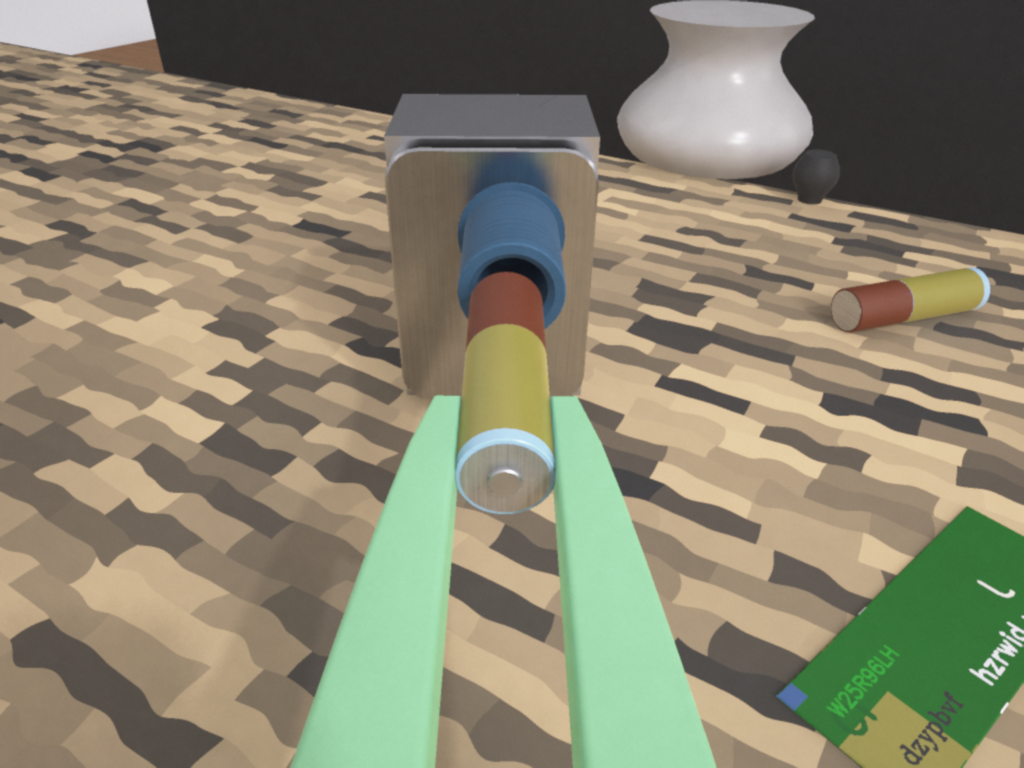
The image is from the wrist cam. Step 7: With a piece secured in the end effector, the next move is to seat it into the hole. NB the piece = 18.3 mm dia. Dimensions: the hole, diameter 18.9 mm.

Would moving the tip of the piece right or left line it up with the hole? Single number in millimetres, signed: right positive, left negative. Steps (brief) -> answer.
Tip at [506, 304], hole at [511, 293]
Gap along the axis ≈ 6.4 mm
Pushed straight in, it lands at [506, 292]
Its miss has a component of 5.7 px left
Scale that way ≈ 3.86 px/mm
Offset = 5.7 / 3.86 = 1.5 mm
So: 1.5

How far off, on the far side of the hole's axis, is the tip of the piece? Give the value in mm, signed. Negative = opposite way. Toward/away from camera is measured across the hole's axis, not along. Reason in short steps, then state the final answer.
Tip at [506, 304], hole at [511, 293]
Gap along the axis ≈ 6.4 mm
Pushed straight in, it lands at [506, 292]
Its miss has a component of 1.7 px towards the camera
Scale that way ≈ 3.43 px/mm
Offset = 1.7 / 3.43 = 0.5 mm
So: -0.5
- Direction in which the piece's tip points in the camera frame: [0.00, -0.57, 0.82]
